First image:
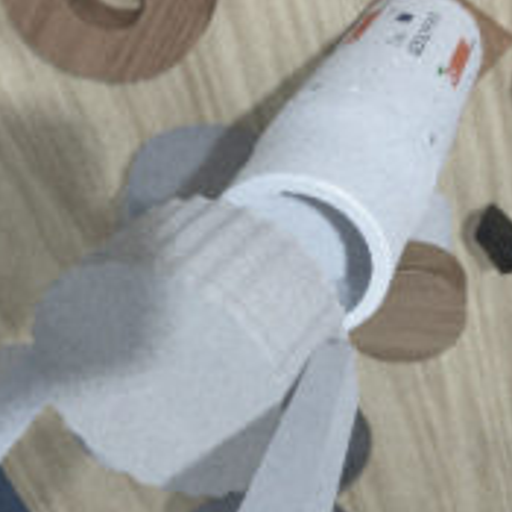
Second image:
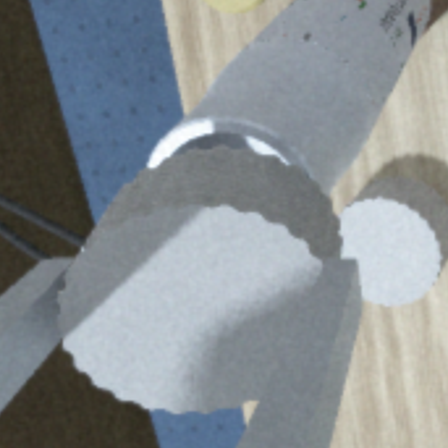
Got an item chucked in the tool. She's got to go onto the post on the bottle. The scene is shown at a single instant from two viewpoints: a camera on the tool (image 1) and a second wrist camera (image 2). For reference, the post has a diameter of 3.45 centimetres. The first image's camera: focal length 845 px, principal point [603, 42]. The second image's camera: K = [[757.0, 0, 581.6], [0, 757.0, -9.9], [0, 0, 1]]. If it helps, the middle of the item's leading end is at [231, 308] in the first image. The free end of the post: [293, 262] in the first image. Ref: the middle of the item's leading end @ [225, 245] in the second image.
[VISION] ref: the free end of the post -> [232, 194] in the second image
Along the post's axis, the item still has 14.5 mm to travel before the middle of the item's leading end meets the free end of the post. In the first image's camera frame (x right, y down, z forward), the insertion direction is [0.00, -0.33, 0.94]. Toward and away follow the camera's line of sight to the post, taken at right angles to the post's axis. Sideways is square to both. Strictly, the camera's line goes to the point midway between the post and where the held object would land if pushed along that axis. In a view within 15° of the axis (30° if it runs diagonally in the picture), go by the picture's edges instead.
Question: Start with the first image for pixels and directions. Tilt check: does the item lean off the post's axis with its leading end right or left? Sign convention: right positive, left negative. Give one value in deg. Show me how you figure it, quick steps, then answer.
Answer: Leading end at [231, 308]
10 mm back along its center line: [191, 349]
If it were straight, that would be at [204, 350]
The difference has a component of 11.4 px left
At about 6.8 px/mm, that's 11.4 / 6.8 = 1.7 mm
Its back end leans asin(1.7 / 10) = 10° that way, so its leading end points right
Final answer: +10

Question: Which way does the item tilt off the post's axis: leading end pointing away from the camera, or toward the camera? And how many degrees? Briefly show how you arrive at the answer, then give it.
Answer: Leading end at [231, 308]
10 mm back along its center line: [191, 349]
If it were straight, that would be at [204, 350]
The difference has a component of 6.5 px away from the camera
At about 5.35 px/mm, that's 6.5 / 5.35 = 1.2 mm
Its back end leans asin(1.2 / 10) = 7° that way, so its leading end points toward the camera
Final answer: 7° toward

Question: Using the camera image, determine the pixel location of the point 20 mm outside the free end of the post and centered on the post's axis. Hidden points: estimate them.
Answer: [249, 335]

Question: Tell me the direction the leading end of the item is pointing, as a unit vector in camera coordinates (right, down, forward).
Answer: [0.20, -0.33, 0.92]

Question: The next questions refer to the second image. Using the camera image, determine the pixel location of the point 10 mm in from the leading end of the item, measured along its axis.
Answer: [212, 282]

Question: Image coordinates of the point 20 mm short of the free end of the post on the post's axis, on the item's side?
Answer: [182, 260]

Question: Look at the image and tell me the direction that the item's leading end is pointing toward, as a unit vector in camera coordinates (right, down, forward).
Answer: [-0.21, -0.31, 0.93]

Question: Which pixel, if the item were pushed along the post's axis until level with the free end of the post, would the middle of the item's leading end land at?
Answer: [257, 198]

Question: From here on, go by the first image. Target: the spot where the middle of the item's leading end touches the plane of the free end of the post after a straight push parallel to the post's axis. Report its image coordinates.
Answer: [264, 257]
